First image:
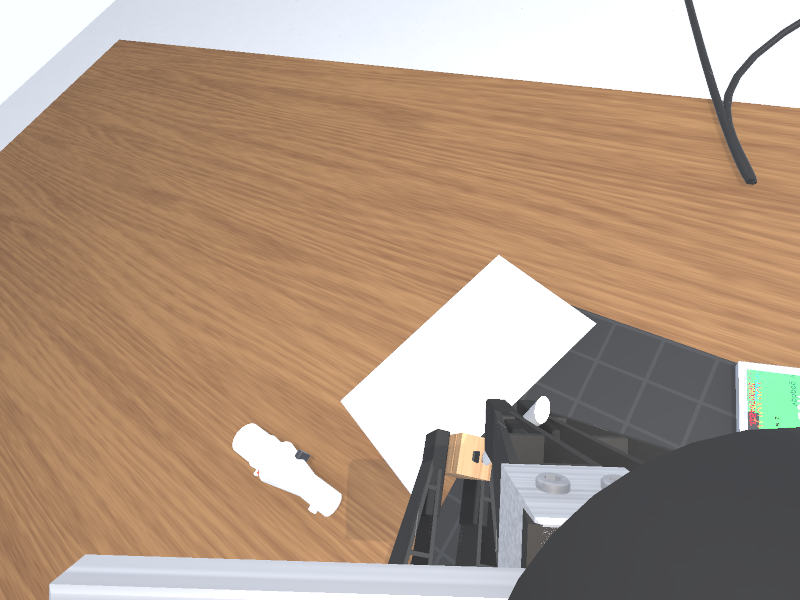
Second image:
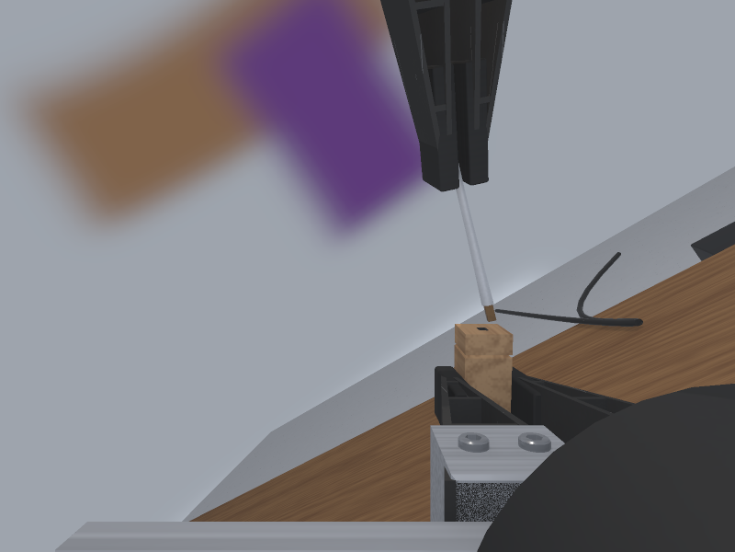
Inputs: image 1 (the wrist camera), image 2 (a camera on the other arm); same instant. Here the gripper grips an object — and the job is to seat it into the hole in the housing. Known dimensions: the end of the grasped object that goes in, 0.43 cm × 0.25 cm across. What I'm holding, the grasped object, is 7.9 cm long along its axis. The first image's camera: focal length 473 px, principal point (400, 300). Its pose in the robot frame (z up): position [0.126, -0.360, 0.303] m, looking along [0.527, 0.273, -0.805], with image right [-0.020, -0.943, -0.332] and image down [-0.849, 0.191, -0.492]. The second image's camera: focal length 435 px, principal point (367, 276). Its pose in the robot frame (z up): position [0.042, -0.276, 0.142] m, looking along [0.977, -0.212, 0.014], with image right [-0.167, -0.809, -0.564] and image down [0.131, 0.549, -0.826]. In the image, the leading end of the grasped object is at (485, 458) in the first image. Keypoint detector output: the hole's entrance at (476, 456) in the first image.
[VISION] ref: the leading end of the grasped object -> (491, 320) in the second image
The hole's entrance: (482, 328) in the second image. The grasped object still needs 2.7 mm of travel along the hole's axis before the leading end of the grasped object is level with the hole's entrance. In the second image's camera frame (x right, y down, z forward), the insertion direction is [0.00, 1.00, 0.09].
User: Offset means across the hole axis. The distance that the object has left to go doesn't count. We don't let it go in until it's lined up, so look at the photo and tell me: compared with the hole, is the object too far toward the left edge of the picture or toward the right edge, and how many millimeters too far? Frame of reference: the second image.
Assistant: Toward the right edge, 2.7 mm
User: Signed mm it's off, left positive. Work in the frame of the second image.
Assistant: -2.7 mm
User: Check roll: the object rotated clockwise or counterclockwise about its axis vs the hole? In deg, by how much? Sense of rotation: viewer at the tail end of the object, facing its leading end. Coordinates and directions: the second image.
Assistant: Clockwise, 7 degrees
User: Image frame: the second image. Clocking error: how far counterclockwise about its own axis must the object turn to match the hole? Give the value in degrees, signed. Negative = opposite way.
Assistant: +7
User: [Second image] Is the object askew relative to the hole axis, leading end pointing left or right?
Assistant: Right
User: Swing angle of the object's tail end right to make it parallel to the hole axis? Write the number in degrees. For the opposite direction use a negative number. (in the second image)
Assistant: +14
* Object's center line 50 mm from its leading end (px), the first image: (514, 433)
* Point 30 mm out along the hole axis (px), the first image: (509, 455)
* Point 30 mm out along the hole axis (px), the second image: (484, 232)
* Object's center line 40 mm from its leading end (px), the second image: (461, 196)
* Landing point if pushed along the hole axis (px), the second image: (491, 328)
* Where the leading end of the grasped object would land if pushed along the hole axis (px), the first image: (482, 458)
